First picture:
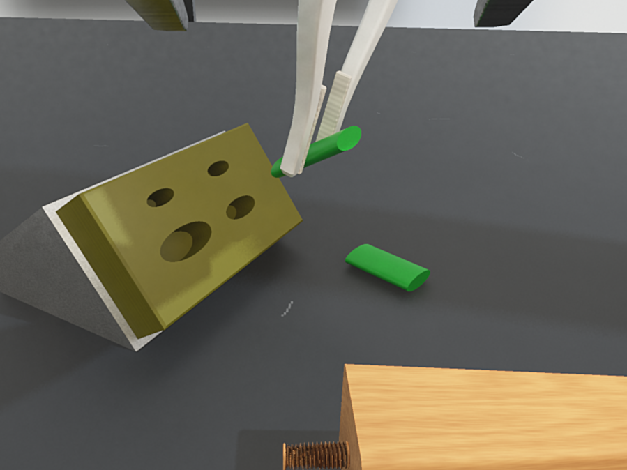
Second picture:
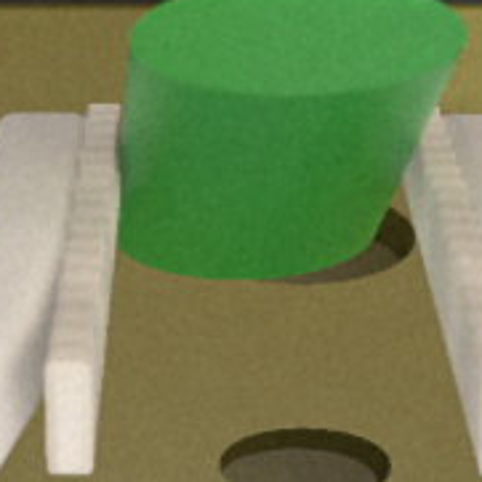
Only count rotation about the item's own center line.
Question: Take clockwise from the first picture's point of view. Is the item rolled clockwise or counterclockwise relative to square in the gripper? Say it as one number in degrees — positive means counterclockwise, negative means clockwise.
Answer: 4
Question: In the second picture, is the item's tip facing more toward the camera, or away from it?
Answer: Away
